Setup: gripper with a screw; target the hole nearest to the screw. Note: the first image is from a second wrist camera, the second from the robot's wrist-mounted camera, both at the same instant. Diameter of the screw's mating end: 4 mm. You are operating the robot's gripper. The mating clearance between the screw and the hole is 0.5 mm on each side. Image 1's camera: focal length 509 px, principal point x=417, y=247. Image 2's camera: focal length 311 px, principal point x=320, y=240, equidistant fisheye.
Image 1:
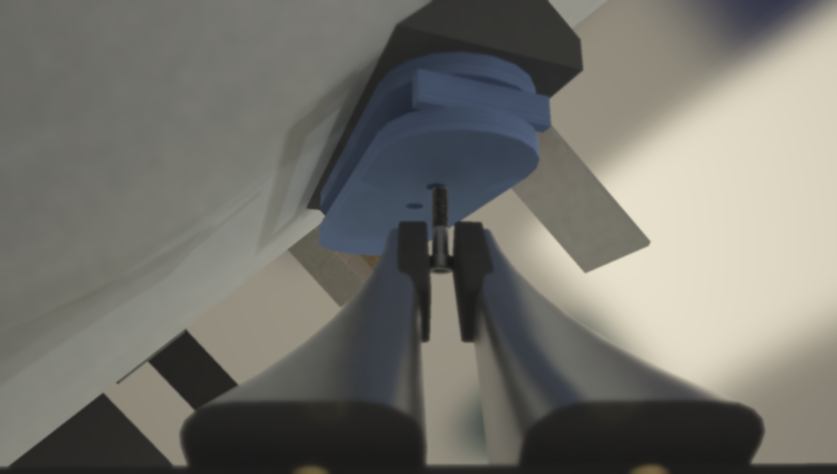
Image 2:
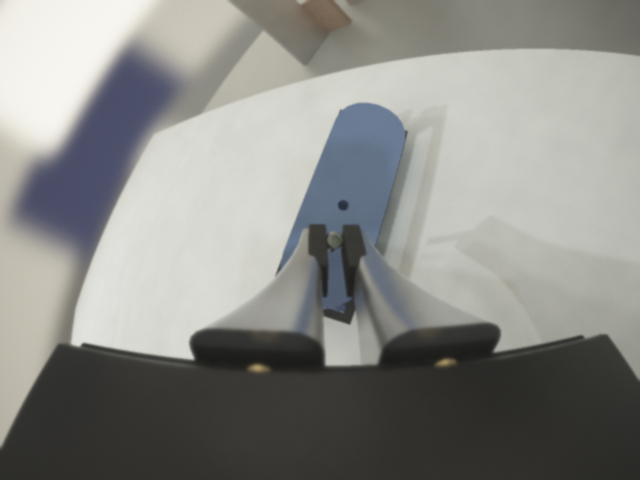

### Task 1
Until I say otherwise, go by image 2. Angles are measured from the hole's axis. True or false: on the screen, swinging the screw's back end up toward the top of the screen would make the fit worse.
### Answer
False
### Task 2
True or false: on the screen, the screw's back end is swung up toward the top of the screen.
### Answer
False
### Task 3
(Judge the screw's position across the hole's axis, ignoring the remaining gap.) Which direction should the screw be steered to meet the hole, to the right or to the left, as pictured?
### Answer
It should be steered to the right.
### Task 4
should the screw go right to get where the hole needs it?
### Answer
yes
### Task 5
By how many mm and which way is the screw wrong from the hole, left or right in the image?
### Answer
1 mm left
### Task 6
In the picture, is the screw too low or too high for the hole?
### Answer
It's too low in the picture.
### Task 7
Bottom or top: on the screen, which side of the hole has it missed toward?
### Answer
bottom
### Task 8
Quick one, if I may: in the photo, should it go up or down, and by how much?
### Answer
Up, 5 mm
